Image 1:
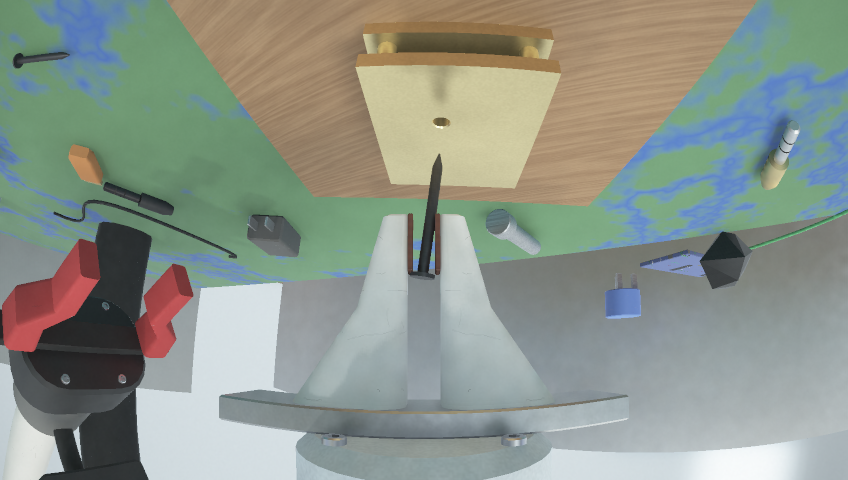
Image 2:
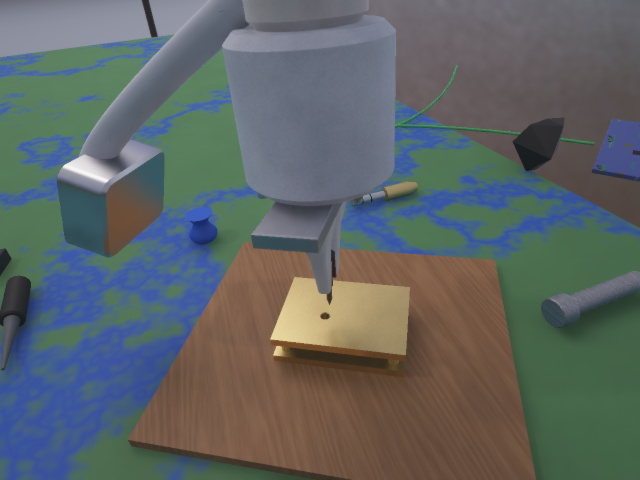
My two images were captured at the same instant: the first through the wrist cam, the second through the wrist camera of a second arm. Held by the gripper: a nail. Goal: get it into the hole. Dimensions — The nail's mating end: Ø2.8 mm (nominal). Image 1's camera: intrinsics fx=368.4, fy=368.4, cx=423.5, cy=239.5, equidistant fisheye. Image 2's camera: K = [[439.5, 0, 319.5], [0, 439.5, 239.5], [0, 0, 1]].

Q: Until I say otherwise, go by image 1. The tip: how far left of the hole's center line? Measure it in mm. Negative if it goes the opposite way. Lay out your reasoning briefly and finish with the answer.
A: Tip at (439, 153), hole at (441, 122)
Gap along the axis ≈ 8.3 mm
Pushed straight in, it lands at (440, 128)
Its miss has a component of 0.5 px left
Scale that way ≈ 3.6 px/mm
Offset = 0.5 / 3.6 = 0.1 mm
Answer: 0.1
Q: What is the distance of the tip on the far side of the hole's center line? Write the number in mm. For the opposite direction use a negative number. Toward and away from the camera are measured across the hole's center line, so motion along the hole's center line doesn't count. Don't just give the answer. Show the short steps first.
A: Image 1: tip at (439, 153), hole at (441, 122)
Image 2: tip at (329, 304), hole at (325, 315)
Let g be the gap along the axis, d the offset away from image 1's camera, and s the offset to the right in image 1
s ≈ -0.1 mm
In image 1 it looks 8.4 mm out along the axis: 0.82 g + 0.57 d = 8.4
In image 2 it looks 2.6 mm across the axis (right is positive): 0.96 d + 0.27 s = 2.6
Solving: g = 8.3 mm, d = 2.7 mm
Answer: 2.7
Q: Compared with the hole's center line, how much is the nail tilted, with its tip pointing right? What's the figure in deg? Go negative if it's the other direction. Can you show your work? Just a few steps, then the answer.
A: Tip at (439, 153)
30 mm back along its center line: (424, 262)
If it were straight, that would be at (434, 261)
The difference has a component of 10.6 px left
At about 4.07 px/mm, that's 10.6 / 4.07 = 2.6 mm
Its back end leans asin(2.6 / 30) = 5° that way, so its tip points right
Answer: 5
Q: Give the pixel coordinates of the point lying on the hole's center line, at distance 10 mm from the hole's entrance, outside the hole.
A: (439, 154)
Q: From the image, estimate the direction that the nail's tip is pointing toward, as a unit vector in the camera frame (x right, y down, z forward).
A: [0.14, -0.96, 0.23]
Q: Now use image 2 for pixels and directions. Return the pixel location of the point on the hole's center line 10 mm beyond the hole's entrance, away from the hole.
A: (324, 301)
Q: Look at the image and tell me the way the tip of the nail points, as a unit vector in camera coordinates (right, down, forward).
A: [0.03, 0.76, 0.65]
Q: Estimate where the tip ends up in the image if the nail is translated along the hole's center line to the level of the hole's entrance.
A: (330, 316)
